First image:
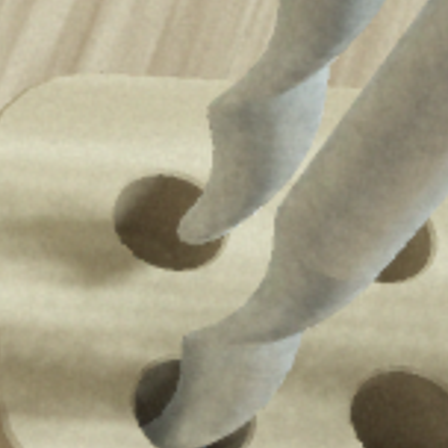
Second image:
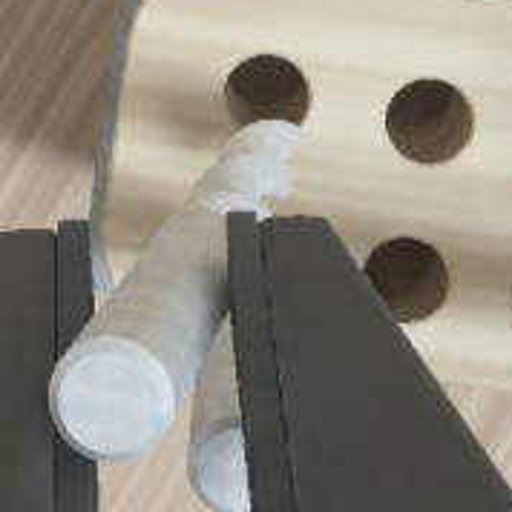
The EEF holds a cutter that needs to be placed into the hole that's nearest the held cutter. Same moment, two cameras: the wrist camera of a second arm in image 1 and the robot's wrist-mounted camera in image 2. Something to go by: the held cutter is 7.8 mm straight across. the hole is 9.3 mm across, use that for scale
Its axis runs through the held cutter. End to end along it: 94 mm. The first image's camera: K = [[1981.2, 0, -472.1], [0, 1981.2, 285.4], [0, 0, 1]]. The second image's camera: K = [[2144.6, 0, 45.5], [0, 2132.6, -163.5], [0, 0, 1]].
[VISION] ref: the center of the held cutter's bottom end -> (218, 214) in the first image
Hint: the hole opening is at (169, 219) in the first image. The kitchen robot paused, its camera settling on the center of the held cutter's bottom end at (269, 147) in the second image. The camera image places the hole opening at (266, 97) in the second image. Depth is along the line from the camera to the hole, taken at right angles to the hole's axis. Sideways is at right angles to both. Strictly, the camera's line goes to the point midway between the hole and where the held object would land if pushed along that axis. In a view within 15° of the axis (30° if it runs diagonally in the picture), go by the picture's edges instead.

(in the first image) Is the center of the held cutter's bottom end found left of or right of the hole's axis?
Right
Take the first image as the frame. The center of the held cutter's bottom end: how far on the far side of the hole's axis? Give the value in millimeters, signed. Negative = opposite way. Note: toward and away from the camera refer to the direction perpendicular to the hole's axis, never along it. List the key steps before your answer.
Leading end at (218, 214), hole at (169, 219)
Gap along the axis ≈ 7.8 mm
Pushed straight in, it lands at (185, 262)
Its miss has a component of 28.4 px towards the camera
Scale that way ≈ 10.03 px/mm
Offset = 28.4 / 10.03 = 2.8 mm
Answer: -2.8
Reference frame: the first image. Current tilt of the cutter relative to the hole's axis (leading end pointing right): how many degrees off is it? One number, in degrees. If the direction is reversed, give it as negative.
5
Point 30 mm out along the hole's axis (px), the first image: (307, 5)
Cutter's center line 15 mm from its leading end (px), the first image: (266, 110)
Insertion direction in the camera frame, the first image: [-0.04, 0.47, 0.88]
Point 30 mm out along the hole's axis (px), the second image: (267, 147)
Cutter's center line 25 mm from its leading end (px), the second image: (241, 192)
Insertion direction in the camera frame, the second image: [0.10, -0.03, 0.99]
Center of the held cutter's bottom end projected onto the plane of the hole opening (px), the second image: (269, 134)
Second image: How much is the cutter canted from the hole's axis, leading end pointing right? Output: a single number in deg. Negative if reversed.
6
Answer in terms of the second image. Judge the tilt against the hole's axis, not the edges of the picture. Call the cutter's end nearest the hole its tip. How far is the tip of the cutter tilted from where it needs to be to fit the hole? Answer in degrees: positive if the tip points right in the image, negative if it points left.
+6°
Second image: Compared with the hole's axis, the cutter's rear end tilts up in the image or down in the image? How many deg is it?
1° up
